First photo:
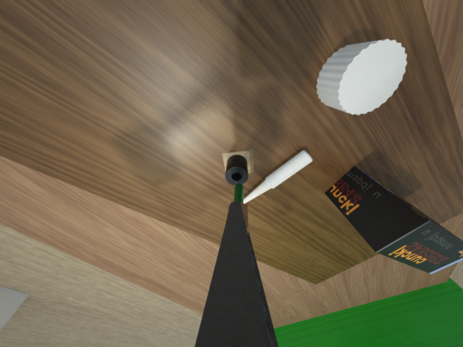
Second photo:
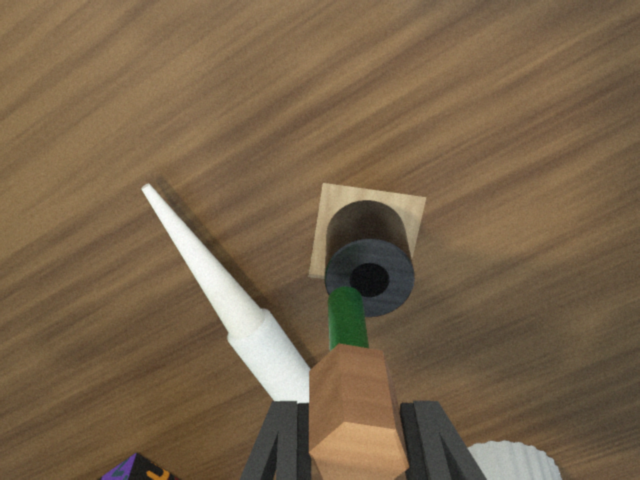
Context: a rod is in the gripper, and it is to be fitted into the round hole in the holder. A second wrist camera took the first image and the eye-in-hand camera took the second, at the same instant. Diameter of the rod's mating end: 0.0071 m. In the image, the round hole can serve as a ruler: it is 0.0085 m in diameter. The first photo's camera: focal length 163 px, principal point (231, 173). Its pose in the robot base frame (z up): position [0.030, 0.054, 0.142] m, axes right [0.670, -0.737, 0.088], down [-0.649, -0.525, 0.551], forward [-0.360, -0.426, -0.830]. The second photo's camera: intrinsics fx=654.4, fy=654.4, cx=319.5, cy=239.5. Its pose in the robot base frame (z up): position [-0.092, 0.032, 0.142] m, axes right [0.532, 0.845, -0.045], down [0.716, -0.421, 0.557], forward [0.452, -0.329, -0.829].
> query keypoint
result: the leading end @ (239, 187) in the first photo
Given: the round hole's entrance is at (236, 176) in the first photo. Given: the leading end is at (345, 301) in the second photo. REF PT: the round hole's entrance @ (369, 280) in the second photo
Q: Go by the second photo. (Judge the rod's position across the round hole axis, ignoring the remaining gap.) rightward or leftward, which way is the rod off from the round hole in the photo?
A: leftward
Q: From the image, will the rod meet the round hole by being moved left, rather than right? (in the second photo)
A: No
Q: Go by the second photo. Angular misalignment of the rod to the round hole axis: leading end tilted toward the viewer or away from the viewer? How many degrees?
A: 0 degrees
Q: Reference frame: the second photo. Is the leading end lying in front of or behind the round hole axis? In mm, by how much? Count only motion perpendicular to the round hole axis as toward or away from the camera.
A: behind, 0.5 mm
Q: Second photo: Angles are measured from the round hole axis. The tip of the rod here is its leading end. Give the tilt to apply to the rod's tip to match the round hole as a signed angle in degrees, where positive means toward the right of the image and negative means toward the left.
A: +2°
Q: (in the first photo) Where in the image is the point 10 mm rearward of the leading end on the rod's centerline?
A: (238, 195)
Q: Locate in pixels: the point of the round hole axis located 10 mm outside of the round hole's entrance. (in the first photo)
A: (236, 184)
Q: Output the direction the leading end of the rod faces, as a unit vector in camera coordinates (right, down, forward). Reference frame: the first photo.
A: [0.06, -0.54, 0.84]
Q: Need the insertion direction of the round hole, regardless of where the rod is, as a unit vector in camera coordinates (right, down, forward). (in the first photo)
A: [0.04, -0.57, 0.82]
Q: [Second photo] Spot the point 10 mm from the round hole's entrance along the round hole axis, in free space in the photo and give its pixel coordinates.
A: (371, 305)
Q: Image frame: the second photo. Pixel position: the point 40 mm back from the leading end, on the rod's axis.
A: (358, 442)
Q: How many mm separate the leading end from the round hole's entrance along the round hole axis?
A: 7.4 mm
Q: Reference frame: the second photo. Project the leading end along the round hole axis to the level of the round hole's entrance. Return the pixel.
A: (344, 283)
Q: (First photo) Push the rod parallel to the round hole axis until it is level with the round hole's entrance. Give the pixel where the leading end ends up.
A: (239, 181)
